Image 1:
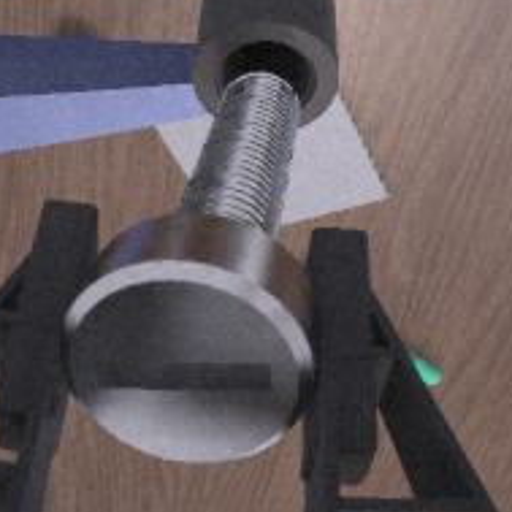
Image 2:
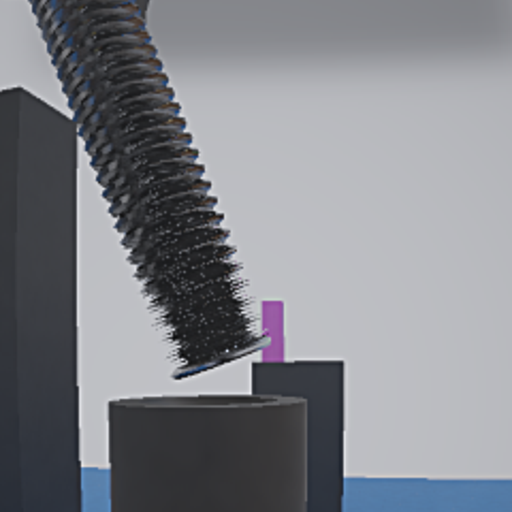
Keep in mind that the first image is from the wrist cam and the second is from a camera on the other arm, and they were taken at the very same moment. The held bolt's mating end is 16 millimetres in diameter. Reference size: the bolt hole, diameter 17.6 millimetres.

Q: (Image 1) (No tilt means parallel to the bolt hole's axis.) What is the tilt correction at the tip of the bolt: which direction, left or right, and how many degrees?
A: Left, 5°

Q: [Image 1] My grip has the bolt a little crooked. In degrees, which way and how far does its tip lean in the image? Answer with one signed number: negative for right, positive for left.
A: -5°

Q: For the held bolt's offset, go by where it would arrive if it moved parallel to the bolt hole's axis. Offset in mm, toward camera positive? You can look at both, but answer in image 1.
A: -2 mm

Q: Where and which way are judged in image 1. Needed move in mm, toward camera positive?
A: 2 mm

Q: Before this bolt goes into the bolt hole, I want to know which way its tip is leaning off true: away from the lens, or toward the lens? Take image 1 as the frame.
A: Away from the lens

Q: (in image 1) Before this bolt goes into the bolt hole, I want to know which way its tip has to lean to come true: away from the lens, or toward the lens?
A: Toward the lens
